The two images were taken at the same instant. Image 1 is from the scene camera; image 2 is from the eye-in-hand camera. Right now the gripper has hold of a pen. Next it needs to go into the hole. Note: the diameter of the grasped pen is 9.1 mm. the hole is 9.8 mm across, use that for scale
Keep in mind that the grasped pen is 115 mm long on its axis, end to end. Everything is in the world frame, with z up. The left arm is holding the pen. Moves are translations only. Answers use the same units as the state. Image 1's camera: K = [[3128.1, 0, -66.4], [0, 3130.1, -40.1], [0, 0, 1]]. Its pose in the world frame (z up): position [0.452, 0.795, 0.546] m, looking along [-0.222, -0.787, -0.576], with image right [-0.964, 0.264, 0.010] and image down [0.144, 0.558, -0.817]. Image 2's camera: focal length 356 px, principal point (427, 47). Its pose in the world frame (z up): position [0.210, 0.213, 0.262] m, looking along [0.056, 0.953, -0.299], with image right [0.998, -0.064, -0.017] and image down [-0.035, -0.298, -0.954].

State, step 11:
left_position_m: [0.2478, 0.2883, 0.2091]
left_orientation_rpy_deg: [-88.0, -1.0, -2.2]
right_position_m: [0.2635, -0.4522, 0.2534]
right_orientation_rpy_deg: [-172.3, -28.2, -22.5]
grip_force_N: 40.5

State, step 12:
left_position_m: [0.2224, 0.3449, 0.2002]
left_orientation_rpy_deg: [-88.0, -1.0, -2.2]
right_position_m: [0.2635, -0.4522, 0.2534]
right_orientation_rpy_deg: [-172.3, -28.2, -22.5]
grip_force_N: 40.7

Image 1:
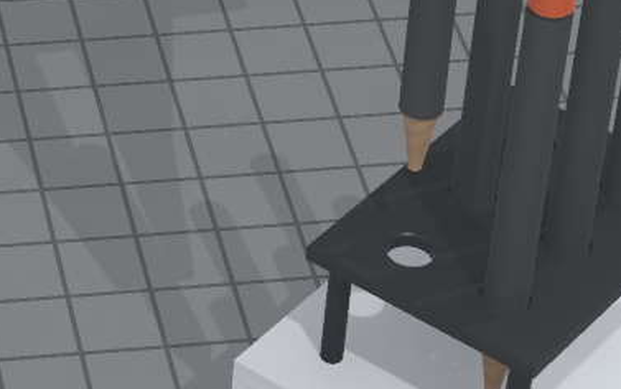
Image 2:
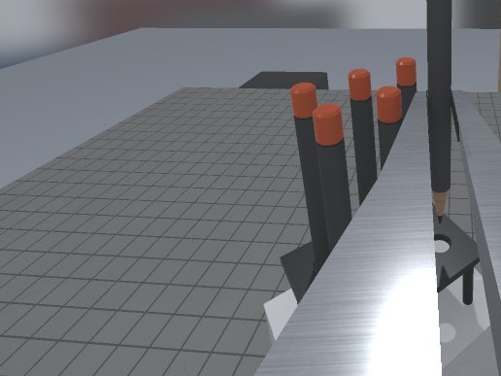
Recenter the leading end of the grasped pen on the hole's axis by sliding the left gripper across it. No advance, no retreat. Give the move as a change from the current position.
[0.0000, 0.0028, 0.0000]
